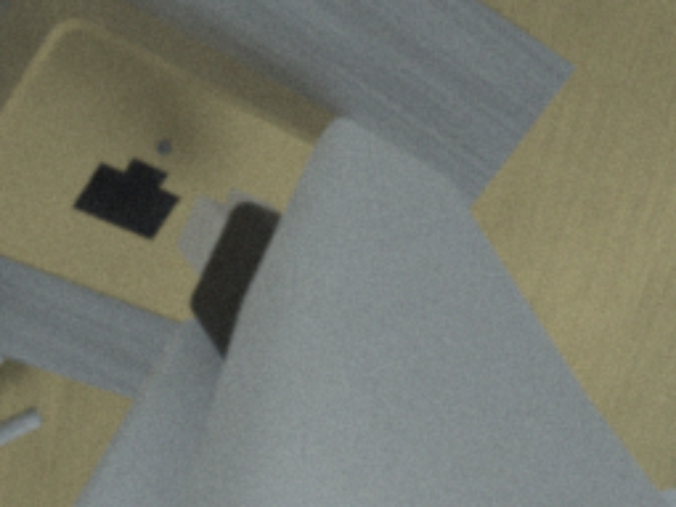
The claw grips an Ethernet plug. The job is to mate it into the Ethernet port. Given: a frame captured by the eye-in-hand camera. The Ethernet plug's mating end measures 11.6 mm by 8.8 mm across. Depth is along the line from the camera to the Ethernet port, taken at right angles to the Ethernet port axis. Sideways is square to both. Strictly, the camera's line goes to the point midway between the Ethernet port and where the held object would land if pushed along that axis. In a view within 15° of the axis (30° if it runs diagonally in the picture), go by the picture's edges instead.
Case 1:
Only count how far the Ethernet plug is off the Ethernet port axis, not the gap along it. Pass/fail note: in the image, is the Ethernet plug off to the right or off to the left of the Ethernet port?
Off to the right
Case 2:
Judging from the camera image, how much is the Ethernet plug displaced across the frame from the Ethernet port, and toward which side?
9.3 mm toward the right
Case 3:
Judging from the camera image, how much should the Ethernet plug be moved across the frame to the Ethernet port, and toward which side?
9.3 mm toward the left
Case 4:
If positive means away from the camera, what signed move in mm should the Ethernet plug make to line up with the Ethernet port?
-3.5 mm
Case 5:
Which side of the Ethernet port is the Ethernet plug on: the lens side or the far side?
the far side
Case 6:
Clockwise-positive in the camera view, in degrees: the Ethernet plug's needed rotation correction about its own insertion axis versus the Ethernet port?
4°
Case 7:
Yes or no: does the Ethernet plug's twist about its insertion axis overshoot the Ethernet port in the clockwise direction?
No
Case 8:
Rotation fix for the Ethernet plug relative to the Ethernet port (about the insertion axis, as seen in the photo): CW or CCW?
CW
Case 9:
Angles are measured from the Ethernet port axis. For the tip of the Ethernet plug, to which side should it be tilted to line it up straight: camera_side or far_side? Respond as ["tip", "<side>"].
["tip", "camera_side"]
